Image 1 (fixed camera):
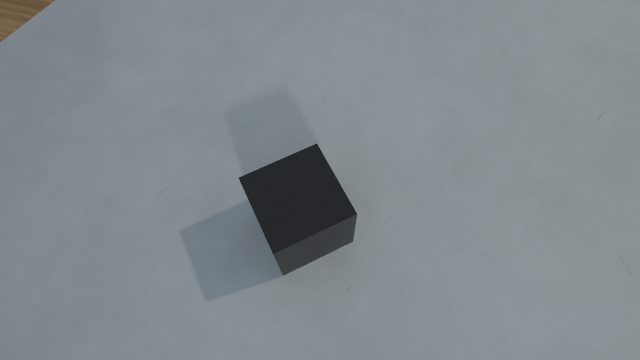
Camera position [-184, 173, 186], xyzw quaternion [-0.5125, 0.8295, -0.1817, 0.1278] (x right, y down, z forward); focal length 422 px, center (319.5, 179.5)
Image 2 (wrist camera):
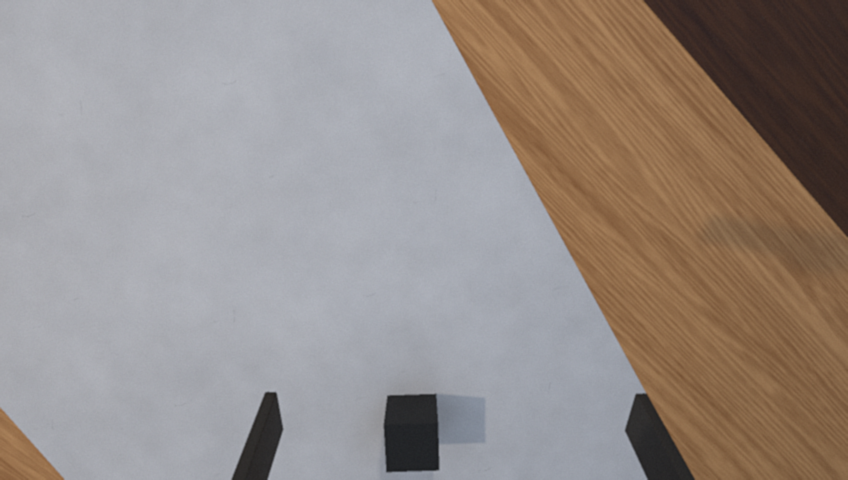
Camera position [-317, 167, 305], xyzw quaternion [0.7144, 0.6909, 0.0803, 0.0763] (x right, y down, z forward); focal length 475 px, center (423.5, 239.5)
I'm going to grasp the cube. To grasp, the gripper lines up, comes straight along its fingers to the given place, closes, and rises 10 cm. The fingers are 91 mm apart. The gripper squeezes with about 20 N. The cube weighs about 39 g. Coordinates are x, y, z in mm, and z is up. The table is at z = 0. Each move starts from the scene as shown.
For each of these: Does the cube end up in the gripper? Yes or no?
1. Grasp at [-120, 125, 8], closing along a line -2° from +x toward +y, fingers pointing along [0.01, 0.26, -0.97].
No
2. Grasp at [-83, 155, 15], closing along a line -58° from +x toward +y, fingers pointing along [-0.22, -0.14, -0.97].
No
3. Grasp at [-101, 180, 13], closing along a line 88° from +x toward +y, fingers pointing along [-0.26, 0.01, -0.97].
No
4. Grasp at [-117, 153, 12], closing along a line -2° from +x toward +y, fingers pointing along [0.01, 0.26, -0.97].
Yes
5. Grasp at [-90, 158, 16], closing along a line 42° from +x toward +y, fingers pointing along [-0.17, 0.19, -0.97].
No
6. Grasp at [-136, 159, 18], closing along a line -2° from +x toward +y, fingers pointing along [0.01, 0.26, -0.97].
Yes
